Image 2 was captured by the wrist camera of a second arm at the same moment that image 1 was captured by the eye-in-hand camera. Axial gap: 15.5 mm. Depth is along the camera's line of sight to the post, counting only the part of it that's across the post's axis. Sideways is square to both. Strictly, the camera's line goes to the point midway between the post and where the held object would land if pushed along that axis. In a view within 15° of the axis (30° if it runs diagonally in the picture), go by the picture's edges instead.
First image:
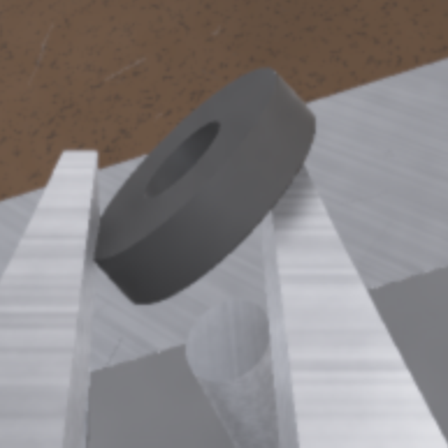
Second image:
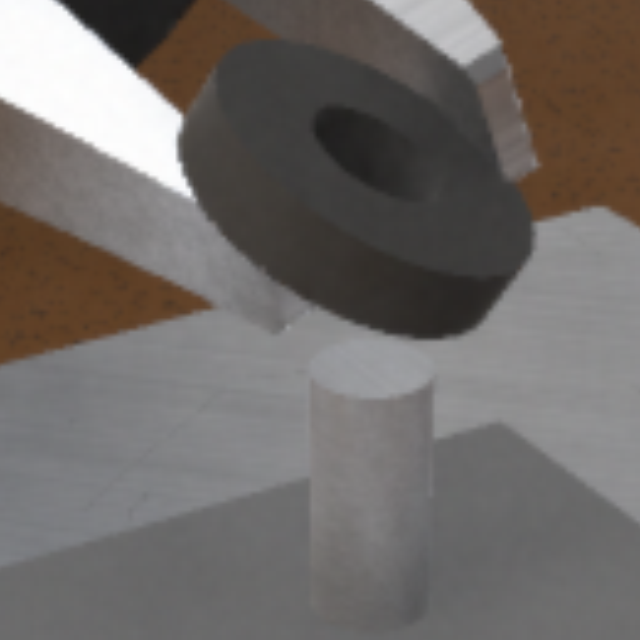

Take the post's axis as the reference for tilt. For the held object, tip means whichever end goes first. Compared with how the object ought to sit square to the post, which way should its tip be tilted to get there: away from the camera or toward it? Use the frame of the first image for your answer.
Away from the camera
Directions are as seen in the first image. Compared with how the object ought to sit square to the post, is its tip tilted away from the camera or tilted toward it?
Toward it
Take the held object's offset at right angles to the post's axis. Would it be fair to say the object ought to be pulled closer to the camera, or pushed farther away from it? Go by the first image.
pulled
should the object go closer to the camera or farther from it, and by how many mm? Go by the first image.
closer to the camera, 1.2 mm
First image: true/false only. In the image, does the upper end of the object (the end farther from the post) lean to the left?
true
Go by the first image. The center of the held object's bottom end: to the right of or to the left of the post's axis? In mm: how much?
Right, 6.1 mm
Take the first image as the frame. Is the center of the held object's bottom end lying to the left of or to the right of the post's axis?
Right
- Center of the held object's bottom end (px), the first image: (223, 203)
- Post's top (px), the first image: (228, 339)
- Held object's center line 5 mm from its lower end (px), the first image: (190, 167)
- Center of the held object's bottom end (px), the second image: (332, 218)
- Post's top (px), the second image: (371, 368)
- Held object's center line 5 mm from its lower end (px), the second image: (367, 166)
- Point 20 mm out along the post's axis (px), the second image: (374, 132)
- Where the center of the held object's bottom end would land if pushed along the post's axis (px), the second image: (332, 401)
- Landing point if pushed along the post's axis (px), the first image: (272, 301)
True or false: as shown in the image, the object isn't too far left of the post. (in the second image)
False
